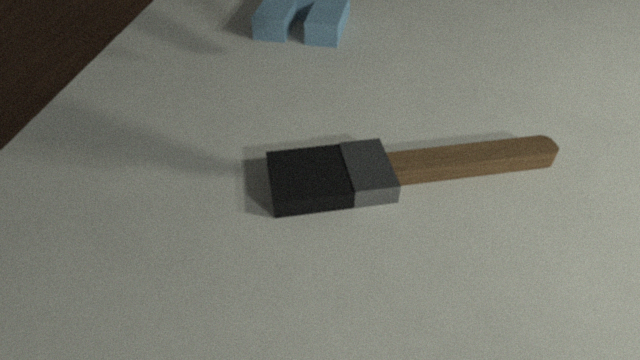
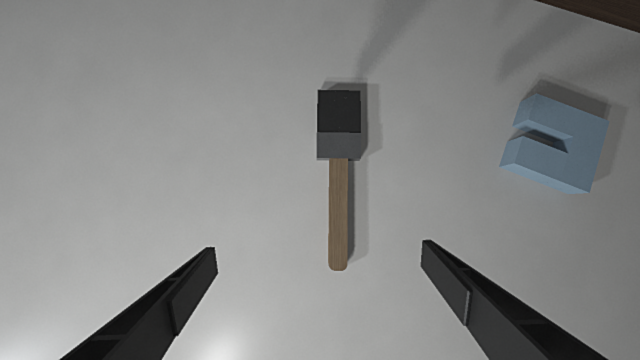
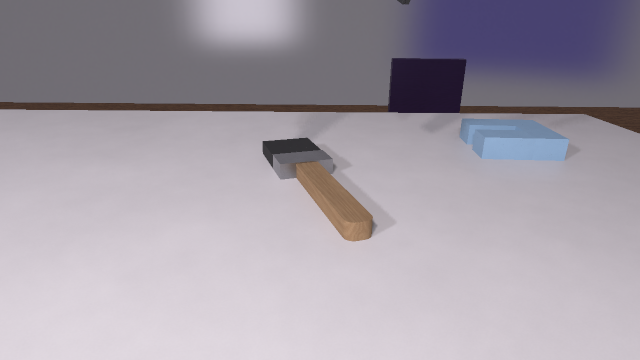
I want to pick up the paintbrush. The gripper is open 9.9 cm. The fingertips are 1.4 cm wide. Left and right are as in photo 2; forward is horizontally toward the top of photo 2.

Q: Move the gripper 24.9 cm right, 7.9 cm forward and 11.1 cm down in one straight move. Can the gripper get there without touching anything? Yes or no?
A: No

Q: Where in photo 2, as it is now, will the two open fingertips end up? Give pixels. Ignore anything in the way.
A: (524, 152) and (624, 149)

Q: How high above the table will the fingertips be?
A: 1.8 cm

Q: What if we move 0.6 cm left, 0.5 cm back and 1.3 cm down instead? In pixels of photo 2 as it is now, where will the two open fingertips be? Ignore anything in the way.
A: (215, 264) and (400, 258)

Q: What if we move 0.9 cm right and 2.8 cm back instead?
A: (232, 320) and (442, 312)

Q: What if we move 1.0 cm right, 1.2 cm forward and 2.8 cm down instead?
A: (252, 230) and (416, 224)

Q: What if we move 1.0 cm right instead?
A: (236, 260) and (440, 253)

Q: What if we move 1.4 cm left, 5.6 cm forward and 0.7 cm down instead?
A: (201, 150) and (384, 145)

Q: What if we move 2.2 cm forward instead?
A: (219, 213) and (418, 207)

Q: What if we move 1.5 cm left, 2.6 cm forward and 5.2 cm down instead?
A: (226, 207) and (367, 203)

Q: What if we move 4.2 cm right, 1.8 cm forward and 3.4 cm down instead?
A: (306, 219) and (463, 214)
